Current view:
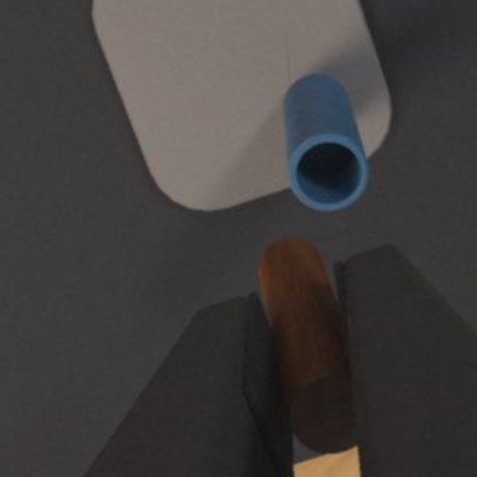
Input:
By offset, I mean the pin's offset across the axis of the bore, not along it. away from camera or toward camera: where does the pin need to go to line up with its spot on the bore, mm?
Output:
toward camera, 6 mm

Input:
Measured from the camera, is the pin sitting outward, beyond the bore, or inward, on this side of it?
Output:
Outward

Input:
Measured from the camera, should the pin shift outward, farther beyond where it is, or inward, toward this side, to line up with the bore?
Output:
Inward

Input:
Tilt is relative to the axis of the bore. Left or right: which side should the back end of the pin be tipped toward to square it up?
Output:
Left

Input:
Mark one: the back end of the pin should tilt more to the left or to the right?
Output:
left

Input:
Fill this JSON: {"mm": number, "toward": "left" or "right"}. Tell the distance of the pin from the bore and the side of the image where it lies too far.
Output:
{"mm": 7, "toward": "left"}
